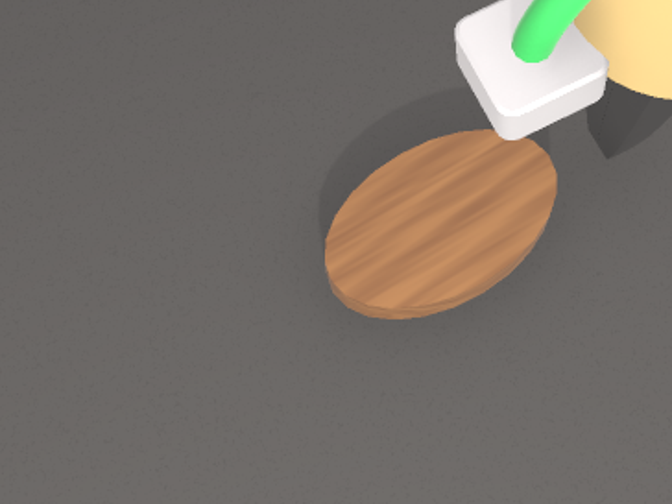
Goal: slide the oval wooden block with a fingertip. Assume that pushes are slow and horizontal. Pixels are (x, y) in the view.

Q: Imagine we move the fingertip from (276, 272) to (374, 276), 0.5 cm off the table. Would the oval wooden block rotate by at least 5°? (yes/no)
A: yes
